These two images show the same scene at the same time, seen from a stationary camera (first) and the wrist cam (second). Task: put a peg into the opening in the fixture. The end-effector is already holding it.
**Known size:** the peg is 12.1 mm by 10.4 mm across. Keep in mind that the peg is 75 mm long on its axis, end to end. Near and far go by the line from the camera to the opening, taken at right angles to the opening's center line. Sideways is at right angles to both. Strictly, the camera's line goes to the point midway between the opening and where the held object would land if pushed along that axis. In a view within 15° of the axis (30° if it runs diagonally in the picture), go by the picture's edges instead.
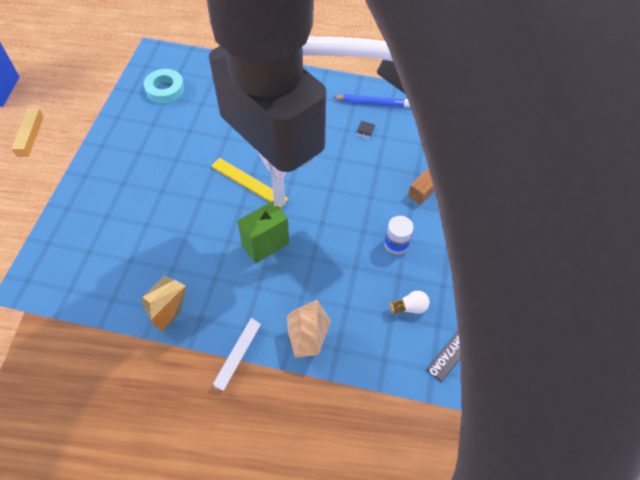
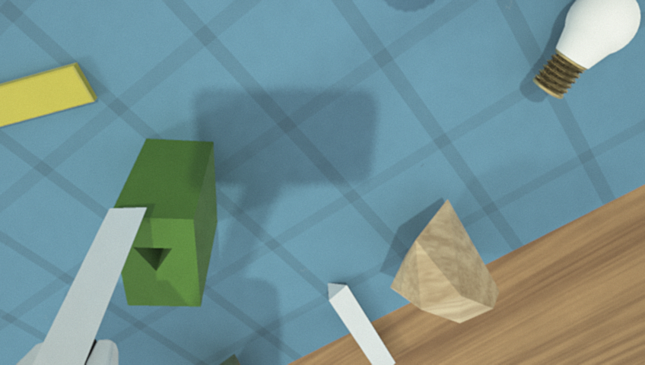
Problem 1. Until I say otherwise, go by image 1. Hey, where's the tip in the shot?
[279, 202]

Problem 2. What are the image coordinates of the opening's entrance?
[265, 216]

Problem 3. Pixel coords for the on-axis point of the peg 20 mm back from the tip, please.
[278, 191]

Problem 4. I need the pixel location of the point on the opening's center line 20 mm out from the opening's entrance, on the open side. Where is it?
[264, 205]

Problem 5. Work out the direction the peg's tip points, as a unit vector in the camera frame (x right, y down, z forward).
[-0.01, 0.53, 0.85]

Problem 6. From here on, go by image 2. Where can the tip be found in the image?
[130, 216]

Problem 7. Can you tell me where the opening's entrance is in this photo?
[153, 255]

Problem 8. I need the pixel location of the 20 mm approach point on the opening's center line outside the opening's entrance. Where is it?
[139, 298]

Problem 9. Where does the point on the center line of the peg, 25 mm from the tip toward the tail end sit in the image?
[106, 271]

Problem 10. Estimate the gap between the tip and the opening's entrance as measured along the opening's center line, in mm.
2.5

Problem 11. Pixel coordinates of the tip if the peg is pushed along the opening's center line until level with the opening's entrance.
[132, 211]

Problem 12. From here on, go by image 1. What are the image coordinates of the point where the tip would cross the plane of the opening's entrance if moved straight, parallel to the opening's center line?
[279, 204]

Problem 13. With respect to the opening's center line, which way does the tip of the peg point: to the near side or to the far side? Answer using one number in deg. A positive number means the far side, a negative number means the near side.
0

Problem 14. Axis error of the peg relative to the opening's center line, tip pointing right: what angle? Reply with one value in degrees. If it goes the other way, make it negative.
+1

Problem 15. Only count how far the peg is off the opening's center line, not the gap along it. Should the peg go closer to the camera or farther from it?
Closer

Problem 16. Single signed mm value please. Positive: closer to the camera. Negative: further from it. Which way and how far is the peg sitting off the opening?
-14.1
